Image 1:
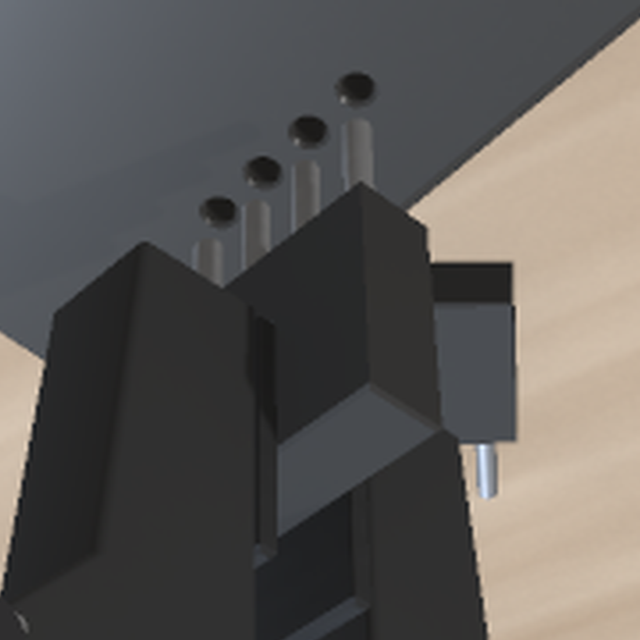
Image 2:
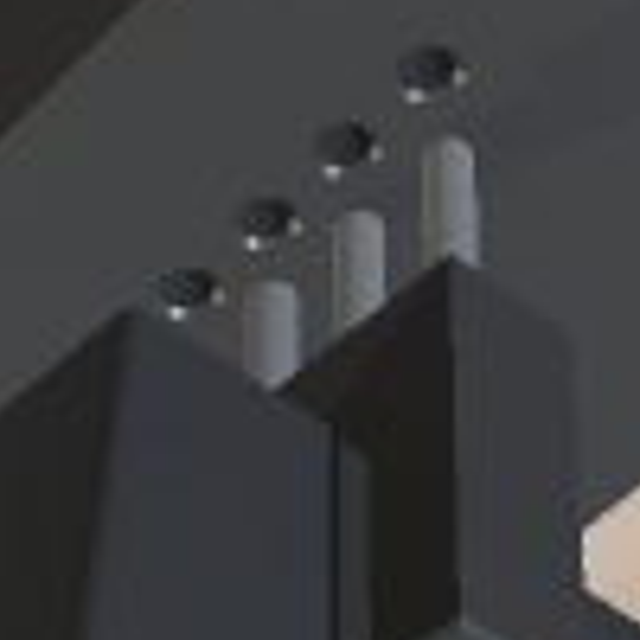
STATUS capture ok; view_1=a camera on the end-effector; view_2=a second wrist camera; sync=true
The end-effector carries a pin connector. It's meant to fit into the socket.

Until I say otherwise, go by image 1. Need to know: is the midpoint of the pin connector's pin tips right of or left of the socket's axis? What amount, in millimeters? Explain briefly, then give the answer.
Leading end at (280, 190), socket at (286, 152)
Gap along the axis ≈ 4.2 mm
Pushed straight in, it lands at (286, 153)
Its miss has a component of 0.4 px left
Scale that way ≈ 14.0 px/mm
Offset = 0.4 / 14.0 = 0.0 mm
Final answer: 0.0 mm
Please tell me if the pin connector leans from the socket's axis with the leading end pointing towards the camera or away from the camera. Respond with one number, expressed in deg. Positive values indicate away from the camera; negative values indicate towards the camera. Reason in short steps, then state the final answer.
If it were straight, the pin connector would be seen about 39° from end-on
It's seen about 43° from end-on
Its tail end leans 43 - 39 = 4° away from the camera, so its leading end points towards the camera
Final answer: -4
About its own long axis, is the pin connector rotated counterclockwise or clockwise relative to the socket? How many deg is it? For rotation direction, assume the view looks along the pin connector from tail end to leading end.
clockwise, 3°
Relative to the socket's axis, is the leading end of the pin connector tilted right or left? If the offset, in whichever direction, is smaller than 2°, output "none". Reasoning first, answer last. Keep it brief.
Leading end at (280, 190)
20 mm back along its center line: (282, 405)
If it were straight, that would be at (251, 388)
The difference has a component of 33.4 px right
At about 15.78 px/mm, that's 33.4 / 15.78 = 2.1 mm
Its tail end leans asin(2.1 / 20) = 6° that way, so its leading end points left
Final answer: left
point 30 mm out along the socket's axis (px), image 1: (241, 453)
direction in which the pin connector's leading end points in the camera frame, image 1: [0.00, -0.75, 0.66]
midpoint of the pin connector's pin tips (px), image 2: (314, 264)
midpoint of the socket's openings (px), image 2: (304, 187)
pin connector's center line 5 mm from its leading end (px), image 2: (313, 354)
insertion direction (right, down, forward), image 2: [-0.10, -0.79, 0.60]
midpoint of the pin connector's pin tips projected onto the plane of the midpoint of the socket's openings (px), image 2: (304, 186)
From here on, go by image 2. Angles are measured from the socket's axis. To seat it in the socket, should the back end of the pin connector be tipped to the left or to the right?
right
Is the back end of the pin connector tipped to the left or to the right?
left
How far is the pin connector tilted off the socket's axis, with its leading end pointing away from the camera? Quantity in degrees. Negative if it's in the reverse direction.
5
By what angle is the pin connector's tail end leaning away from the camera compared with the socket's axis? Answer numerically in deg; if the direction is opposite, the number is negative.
-5
